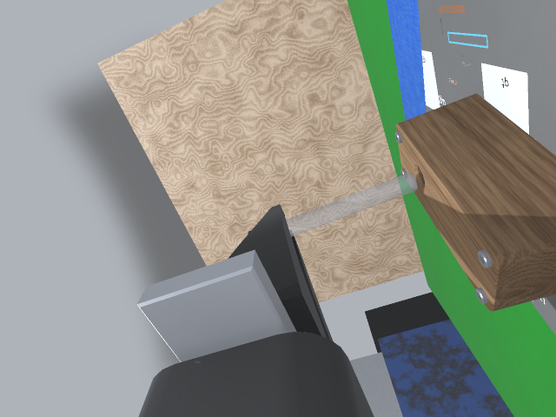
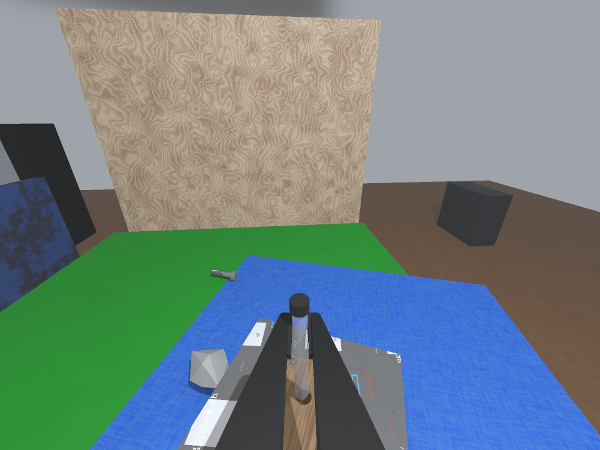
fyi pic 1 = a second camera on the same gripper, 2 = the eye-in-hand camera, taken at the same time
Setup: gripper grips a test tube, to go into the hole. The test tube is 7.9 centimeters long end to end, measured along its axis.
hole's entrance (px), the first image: [419, 176]
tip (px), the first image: [413, 181]
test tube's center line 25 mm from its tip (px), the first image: [359, 201]
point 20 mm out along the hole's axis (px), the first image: [375, 191]
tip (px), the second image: [301, 393]
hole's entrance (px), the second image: [303, 395]
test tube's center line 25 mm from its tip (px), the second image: [301, 368]
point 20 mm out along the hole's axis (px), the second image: [304, 376]
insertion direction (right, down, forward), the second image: [0.00, 0.91, 0.41]
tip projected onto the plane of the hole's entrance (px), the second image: [301, 396]
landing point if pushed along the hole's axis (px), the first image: [420, 178]

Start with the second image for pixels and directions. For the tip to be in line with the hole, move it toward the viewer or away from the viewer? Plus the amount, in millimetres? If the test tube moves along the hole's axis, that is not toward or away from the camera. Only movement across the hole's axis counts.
0 mm

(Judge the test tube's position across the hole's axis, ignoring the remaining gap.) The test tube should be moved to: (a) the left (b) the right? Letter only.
b

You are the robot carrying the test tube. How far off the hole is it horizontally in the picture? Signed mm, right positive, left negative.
-1 mm

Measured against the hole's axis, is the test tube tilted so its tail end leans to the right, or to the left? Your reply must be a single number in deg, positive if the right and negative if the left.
-1
